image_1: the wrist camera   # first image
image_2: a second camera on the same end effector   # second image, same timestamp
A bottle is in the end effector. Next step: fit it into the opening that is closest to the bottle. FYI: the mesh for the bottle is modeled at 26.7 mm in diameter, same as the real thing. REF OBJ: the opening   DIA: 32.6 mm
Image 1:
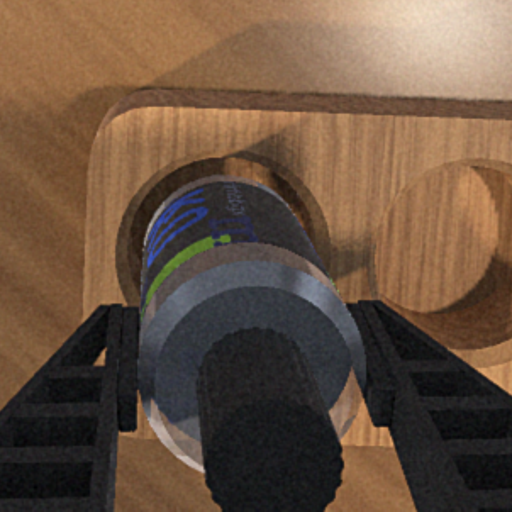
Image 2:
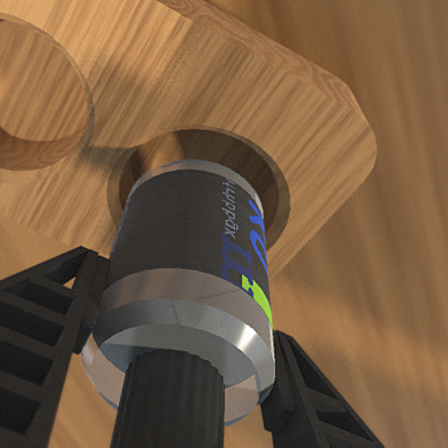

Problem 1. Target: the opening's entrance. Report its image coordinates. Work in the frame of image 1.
(223, 255)
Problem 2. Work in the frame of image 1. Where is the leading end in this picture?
(223, 249)
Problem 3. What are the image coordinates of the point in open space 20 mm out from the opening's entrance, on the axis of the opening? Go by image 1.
(238, 321)
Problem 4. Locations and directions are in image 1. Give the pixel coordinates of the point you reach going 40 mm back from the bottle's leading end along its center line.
(262, 415)
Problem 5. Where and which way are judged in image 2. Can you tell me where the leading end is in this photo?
(194, 209)
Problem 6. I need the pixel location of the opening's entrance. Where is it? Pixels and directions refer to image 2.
(196, 204)
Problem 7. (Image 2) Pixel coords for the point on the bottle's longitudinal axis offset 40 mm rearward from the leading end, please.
(170, 423)
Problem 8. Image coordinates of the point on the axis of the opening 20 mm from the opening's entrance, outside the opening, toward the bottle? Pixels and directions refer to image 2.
(188, 285)
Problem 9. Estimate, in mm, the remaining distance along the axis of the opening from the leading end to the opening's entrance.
0.2 mm
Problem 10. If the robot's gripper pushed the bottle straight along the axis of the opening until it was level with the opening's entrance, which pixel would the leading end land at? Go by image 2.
(194, 209)
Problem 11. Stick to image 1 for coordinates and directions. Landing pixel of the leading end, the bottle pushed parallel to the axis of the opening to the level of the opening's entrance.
(222, 248)
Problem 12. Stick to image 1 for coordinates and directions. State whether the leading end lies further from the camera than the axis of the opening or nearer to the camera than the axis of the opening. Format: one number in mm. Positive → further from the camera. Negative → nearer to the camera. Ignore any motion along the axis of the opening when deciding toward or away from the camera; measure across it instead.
-1.1
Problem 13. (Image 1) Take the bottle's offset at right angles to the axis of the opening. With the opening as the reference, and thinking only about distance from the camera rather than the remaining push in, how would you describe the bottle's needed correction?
Further from the camera
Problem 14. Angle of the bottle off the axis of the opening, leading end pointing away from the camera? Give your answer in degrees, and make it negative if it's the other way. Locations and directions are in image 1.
0
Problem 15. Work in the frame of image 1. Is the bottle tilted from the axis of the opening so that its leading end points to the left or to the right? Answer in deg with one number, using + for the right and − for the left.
0
